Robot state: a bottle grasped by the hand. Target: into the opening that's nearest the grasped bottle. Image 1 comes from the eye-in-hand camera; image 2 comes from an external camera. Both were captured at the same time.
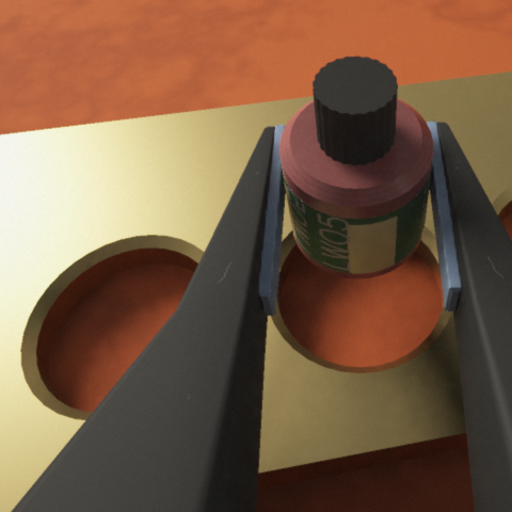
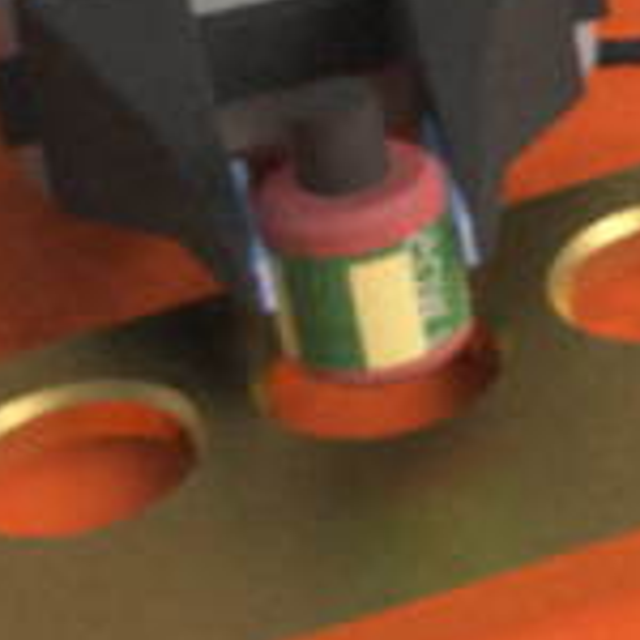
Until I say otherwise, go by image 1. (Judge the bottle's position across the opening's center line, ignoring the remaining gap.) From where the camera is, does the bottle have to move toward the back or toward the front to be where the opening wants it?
front
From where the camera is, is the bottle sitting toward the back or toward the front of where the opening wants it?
back
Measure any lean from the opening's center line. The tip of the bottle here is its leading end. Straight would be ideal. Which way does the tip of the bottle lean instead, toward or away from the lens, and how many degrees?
Away from the lens, 4°
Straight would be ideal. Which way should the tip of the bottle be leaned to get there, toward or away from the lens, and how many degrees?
Toward the lens, 4°
